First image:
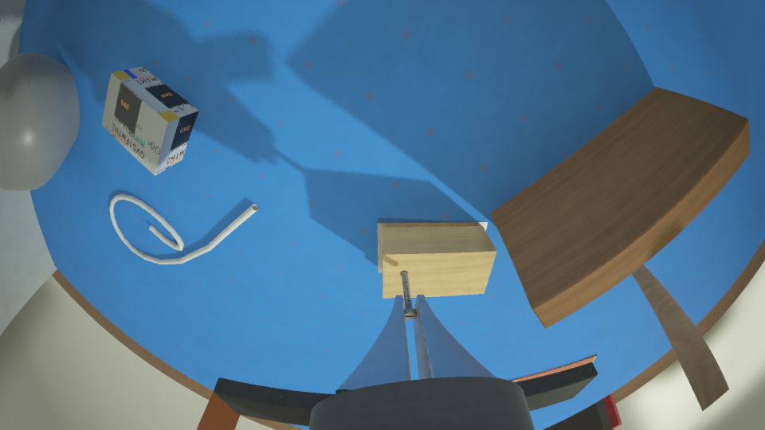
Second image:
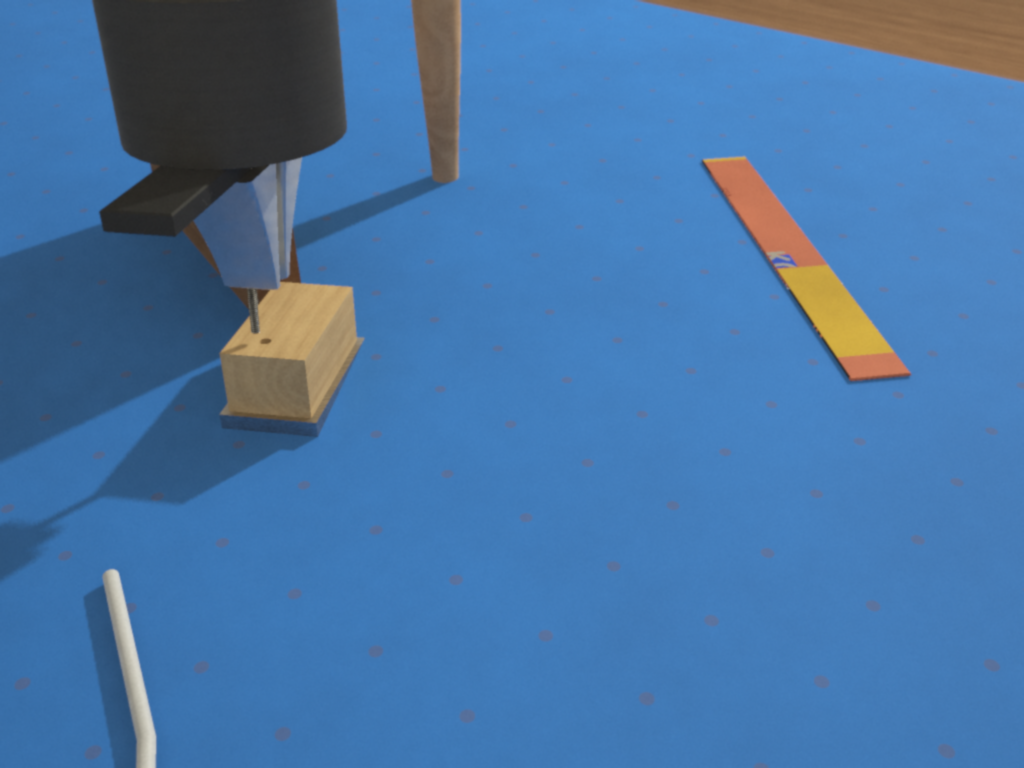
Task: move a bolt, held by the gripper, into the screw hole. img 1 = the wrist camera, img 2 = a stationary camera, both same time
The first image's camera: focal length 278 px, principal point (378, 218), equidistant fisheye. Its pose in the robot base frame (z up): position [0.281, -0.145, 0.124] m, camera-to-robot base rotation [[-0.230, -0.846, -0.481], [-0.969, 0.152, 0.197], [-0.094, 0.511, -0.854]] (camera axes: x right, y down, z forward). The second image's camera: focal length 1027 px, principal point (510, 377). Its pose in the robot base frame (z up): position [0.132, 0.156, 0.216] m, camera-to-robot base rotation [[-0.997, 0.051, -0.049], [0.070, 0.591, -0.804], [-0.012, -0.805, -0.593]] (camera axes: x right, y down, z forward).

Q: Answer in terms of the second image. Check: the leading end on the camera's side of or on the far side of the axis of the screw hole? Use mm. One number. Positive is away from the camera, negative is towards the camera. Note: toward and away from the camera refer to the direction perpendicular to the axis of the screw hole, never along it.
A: 1
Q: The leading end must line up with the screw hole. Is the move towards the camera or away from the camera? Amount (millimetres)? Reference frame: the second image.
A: 1 mm towards
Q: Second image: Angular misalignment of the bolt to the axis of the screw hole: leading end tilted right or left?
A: left
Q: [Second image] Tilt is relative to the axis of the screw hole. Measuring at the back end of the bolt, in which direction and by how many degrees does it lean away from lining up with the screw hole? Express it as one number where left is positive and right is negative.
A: -3°
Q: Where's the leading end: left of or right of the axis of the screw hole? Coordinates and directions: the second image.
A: left
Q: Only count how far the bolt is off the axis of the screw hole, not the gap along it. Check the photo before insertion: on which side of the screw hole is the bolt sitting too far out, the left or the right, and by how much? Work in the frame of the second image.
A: The left, 3 mm
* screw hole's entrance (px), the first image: (404, 273)
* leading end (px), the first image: (404, 273)
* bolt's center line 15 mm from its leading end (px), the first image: (407, 298)
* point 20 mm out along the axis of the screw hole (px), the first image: (407, 305)
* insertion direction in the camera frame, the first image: [0.00, -0.51, 0.86]
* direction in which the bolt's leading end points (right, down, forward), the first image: [-0.02, -0.55, 0.83]
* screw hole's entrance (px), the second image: (265, 341)
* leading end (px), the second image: (255, 332)
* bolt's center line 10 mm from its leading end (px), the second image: (253, 304)
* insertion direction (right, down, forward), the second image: [0.00, 0.86, 0.52]
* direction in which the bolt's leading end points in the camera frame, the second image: [-0.05, 0.86, 0.51]
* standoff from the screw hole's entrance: 3 mm
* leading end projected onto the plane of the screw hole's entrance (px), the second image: (256, 340)
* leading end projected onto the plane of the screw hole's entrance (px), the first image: (404, 268)
